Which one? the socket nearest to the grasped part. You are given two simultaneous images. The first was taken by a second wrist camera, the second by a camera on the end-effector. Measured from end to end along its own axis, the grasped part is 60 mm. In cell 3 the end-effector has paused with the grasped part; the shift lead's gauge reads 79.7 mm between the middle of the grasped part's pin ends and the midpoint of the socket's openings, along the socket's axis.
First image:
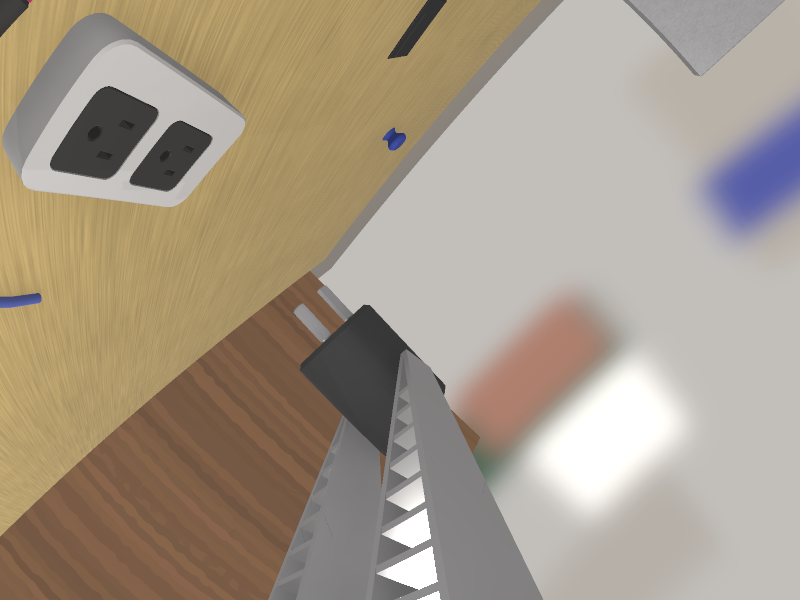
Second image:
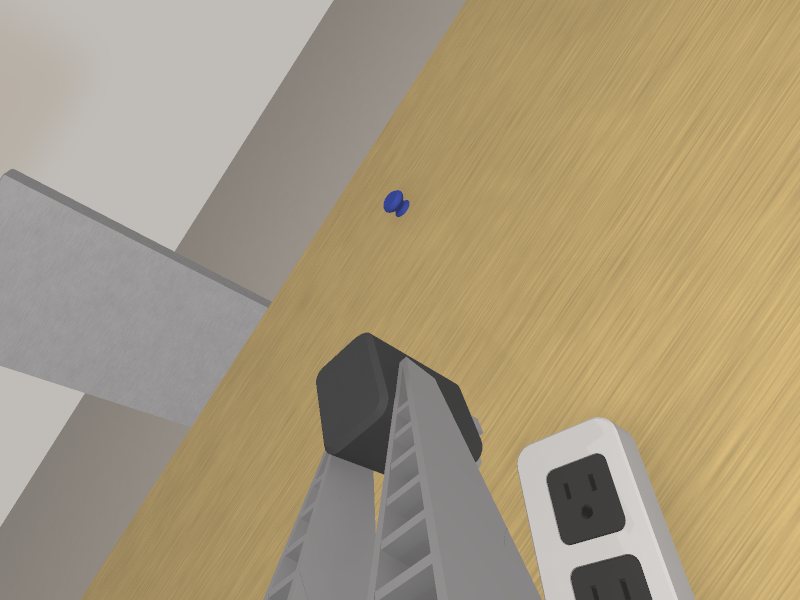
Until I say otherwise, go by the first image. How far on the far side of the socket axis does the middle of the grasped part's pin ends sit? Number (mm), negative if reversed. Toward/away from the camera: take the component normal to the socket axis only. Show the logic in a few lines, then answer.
The first image: tip at [304, 302], socket at [173, 158]
The second image: tip at [471, 448], socket at [582, 498]
Let g be the gap along the axis, d the offset away from the first image's camera, and s the offset downward in the first image
s ≈ 0.9 mm
In the first image it looks 67.9 mm out along the axis: 0.85 g + 0.52 d = 67.9
In the second image it looks -0.1 mm across the axis (down is positive): -0.93 d - 0.38 s = -0.1
Solving: g = 80.0 mm, d = -0.3 mm
So: -0.3
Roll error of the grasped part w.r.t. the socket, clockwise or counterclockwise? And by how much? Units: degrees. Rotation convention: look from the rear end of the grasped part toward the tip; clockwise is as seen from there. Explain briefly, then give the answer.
Across its tip, its midline runs from [293, 314] to [316, 290]
Matched to the socket, that would run from [291, 315] to [318, 289]
So it's rolled about 13° counterclockwise
So: counterclockwise, 13°
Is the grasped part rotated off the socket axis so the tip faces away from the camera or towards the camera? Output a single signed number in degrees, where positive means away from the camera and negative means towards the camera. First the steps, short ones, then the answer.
If it were straight, the grasped part would be seen about 84° from end-on
It's seen about 85° from end-on
Its rear end leans 85 - 84 = 1° away from the camera, so its tip points towards the camera
So: -1
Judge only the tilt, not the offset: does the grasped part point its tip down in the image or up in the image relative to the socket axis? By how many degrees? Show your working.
Tip at [304, 302]
30 mm back along its center line: [361, 363]
If it were straight, that would be at [363, 361]
The difference has a component of 2.9 px down in the image
At about 2.77 px/mm, that's 2.9 / 2.77 = 1.0 mm
Its rear end leans asin(1.0 / 30) = 2° that way, so its tip points up in the image
So: up, 2°
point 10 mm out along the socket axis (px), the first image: [187, 174]
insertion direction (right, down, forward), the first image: [-0.71, -0.71, -0.04]
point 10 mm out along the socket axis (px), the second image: [571, 493]
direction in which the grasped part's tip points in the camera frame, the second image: [0.68, 0.46, 0.57]
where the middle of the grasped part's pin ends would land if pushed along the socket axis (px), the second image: [584, 498]
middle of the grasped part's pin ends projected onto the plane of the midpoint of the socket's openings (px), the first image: [171, 160]
